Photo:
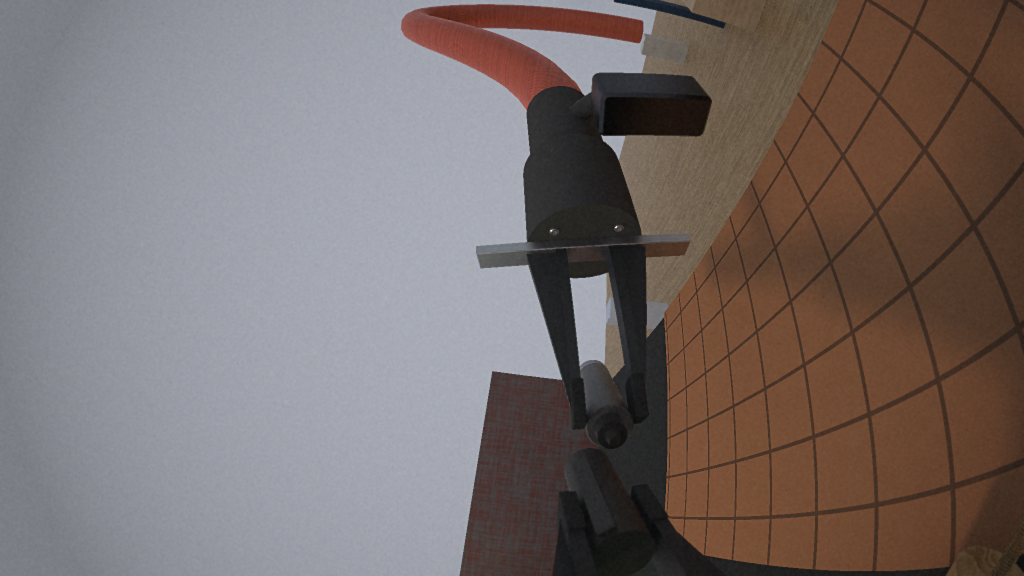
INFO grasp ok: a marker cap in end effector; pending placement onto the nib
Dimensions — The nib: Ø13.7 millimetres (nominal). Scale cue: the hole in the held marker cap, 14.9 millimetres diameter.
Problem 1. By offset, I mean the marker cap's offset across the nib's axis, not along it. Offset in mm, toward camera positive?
-8.1 mm
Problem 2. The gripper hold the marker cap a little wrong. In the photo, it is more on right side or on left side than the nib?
Left side
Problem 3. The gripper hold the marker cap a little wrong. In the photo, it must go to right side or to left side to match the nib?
Right side
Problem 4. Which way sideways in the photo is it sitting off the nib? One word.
left
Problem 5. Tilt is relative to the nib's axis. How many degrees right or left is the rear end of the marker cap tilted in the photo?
7.2° right.
